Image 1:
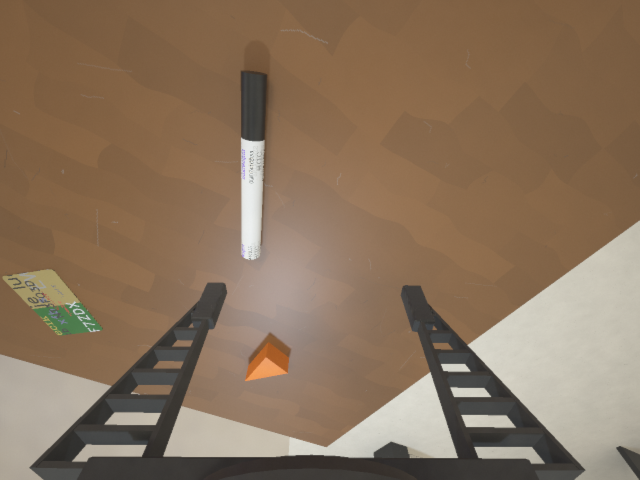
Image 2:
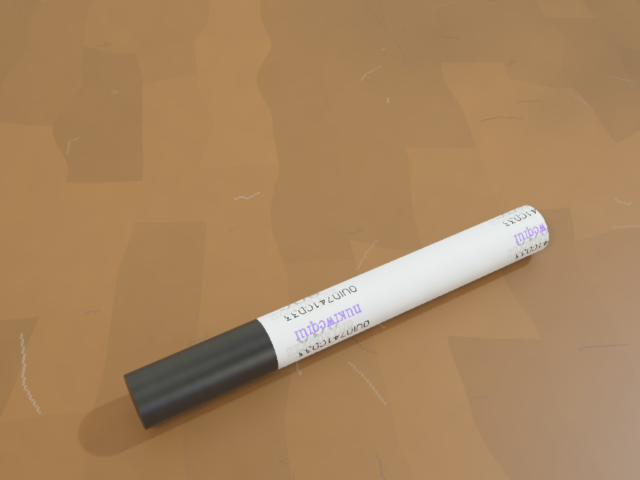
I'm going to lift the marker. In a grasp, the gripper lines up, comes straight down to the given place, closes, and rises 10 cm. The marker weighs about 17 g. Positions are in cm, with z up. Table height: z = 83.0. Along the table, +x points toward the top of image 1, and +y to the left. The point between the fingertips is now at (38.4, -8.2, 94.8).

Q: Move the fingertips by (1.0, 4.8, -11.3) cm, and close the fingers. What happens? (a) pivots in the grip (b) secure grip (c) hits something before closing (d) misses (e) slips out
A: b

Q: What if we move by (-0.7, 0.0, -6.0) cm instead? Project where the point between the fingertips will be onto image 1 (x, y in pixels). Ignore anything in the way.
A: (315, 233)

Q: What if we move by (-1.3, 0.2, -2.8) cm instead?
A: (312, 272)
